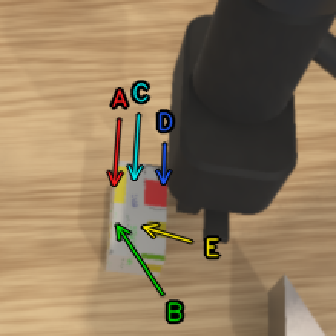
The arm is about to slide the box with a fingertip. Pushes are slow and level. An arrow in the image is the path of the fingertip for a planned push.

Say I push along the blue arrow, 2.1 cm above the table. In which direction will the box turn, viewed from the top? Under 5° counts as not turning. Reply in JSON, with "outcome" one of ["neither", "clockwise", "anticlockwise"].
{"outcome": "clockwise"}
